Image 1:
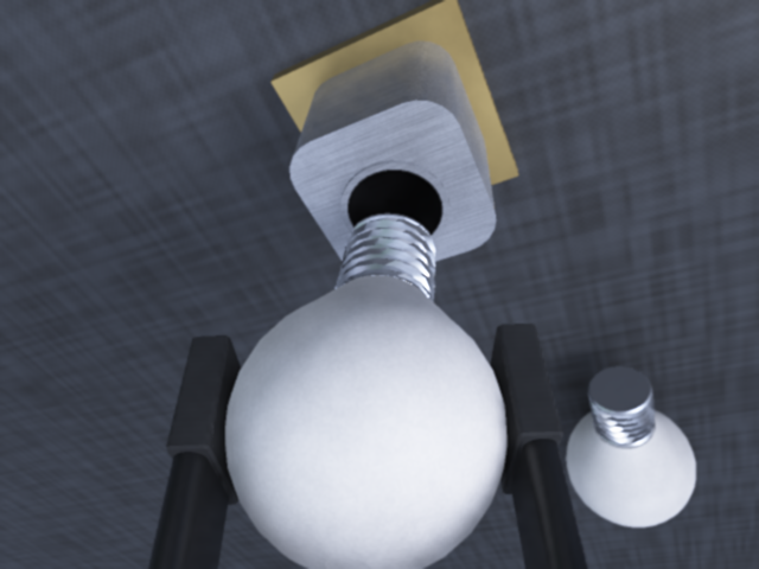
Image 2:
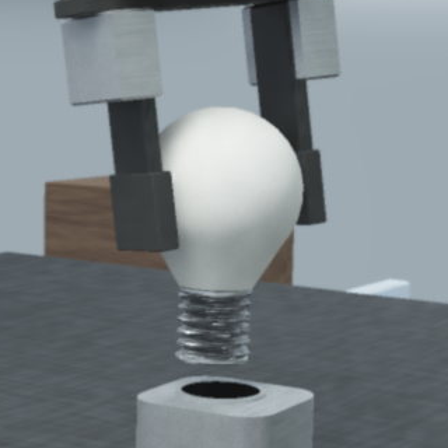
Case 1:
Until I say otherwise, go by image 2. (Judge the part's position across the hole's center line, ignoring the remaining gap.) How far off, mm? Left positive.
3 mm
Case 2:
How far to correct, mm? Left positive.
-3 mm
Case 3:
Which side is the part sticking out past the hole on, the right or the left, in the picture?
left
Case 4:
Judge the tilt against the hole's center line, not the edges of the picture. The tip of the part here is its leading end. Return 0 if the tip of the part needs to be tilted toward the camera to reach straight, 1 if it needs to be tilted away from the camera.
1
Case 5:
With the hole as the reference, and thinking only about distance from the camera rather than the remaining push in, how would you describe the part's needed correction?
Closer to the camera
